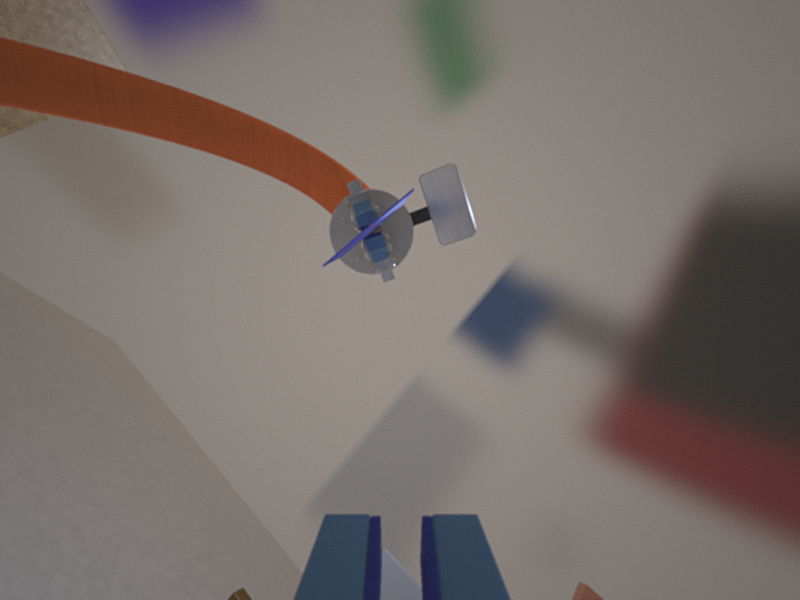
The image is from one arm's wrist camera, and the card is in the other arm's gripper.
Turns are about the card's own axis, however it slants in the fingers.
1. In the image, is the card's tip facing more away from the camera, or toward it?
Toward

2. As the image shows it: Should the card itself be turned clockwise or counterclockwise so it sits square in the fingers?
Clockwise

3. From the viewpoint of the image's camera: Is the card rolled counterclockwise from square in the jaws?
Yes

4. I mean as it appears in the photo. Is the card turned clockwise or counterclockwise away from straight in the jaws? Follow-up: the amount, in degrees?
20° counterclockwise
